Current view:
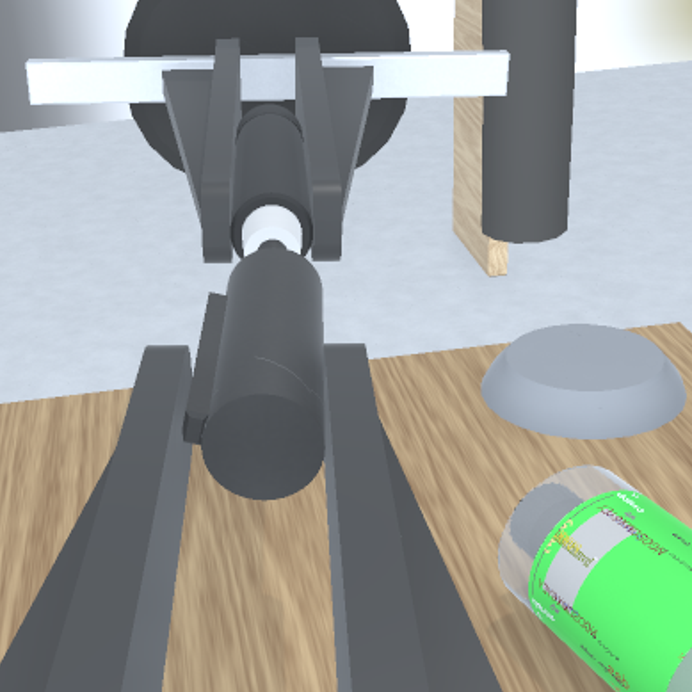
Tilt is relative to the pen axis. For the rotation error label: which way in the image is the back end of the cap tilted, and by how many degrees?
Left, 2.4°
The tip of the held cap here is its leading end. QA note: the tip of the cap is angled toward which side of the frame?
Right
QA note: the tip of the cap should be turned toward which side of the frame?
Left
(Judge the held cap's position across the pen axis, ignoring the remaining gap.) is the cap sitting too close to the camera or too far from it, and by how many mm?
too close to the camera, 2.5 mm
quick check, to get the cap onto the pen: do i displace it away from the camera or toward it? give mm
away from the camera, 2.5 mm
